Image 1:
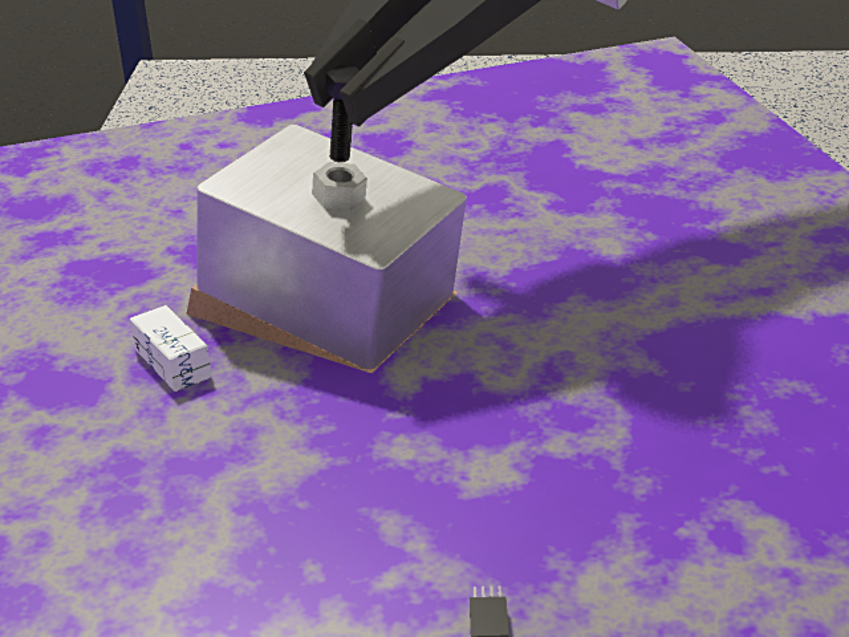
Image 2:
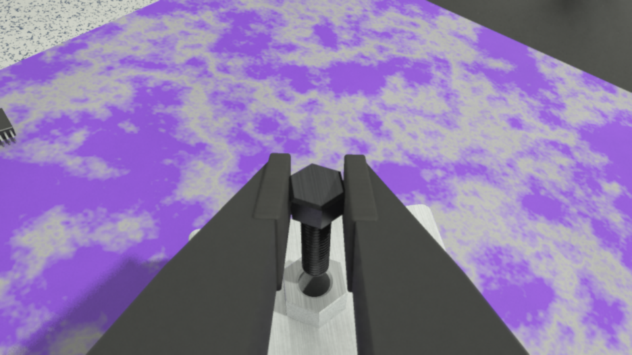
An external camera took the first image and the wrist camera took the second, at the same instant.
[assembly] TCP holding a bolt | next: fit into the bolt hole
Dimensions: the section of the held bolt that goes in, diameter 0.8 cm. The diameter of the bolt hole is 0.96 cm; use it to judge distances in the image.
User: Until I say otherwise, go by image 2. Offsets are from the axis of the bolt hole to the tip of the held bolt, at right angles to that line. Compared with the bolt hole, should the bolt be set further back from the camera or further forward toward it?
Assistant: Further forward
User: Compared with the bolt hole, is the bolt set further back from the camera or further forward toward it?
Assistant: Further back
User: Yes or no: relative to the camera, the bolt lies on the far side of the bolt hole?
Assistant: Yes
